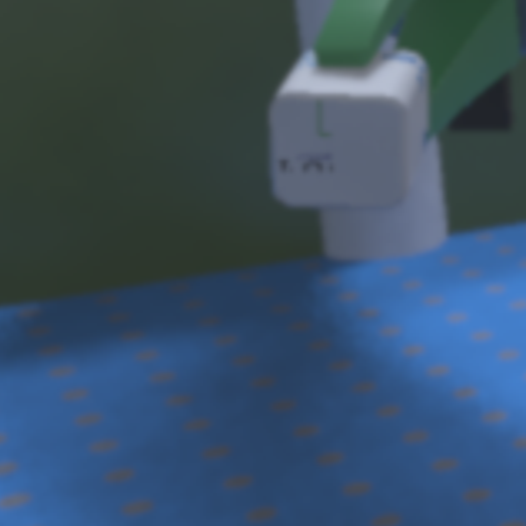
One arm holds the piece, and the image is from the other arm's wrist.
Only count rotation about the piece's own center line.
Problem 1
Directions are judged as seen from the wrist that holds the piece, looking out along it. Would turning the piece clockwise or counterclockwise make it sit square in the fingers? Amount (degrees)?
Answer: clockwise, 5°
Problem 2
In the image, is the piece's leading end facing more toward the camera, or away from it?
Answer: toward
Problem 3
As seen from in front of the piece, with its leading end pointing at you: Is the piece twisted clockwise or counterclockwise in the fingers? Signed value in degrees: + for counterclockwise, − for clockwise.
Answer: -5
